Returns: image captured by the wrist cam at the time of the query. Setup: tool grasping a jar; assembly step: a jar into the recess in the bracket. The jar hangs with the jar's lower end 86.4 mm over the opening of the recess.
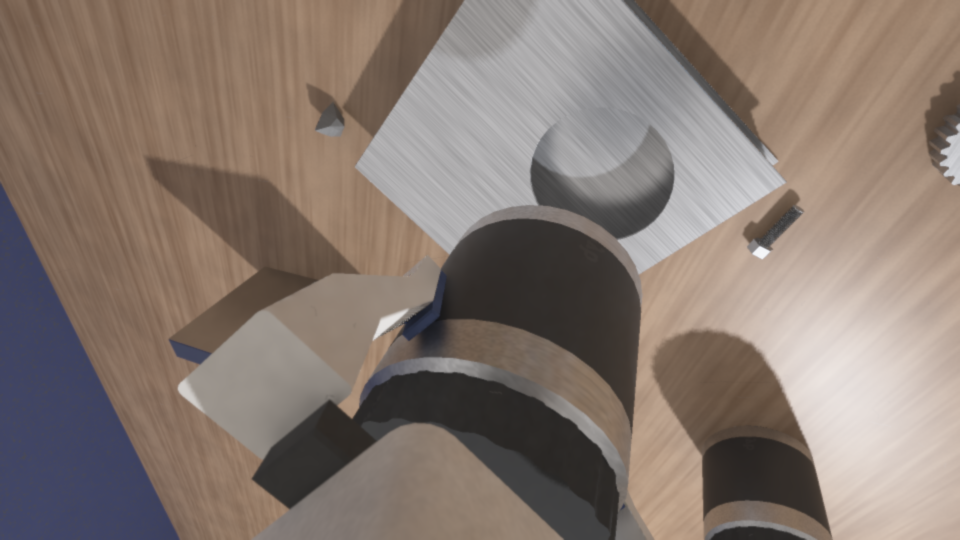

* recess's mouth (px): x=598, y=179
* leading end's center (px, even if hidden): x=542, y=287
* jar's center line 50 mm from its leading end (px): x=502, y=400
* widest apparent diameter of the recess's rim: 145 px
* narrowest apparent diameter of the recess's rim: 133 px
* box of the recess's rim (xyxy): [530, 108, 674, 241]
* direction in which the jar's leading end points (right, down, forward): [0.31, -0.57, 0.76]
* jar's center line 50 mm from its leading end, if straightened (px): x=496, y=393
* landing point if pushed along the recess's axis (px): x=585, y=187
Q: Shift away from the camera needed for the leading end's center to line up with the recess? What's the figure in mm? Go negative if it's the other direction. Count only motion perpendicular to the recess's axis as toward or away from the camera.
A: -6
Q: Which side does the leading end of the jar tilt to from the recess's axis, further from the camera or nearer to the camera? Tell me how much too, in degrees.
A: nearer, 1.8°
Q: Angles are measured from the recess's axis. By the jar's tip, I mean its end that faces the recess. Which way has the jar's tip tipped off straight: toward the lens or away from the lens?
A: Toward the lens, by 1.8°.
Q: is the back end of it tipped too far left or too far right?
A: right
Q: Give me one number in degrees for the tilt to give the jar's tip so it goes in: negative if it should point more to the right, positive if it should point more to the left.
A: -2.7°
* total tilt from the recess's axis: 3.3°
